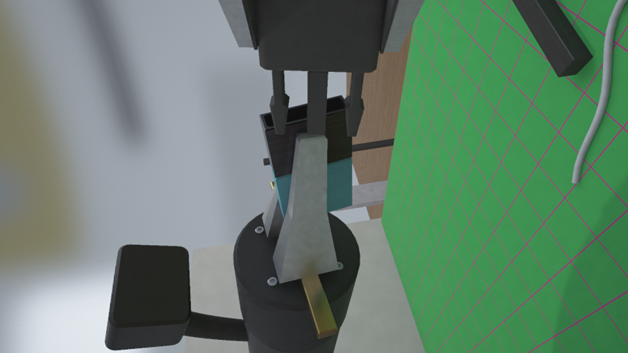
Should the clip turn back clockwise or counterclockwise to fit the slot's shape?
counterclockwise
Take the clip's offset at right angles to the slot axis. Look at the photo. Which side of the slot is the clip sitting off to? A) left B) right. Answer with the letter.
B
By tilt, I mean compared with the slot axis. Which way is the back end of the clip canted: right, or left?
It's canted right.
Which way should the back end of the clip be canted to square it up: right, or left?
It should be canted left.
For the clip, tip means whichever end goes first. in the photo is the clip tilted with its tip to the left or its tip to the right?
left
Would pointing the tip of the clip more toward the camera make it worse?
Yes
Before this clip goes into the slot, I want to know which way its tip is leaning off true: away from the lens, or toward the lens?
Toward the lens
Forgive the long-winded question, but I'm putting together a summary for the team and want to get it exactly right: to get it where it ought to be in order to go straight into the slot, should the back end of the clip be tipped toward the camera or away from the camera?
Toward
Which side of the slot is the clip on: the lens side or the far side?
the lens side
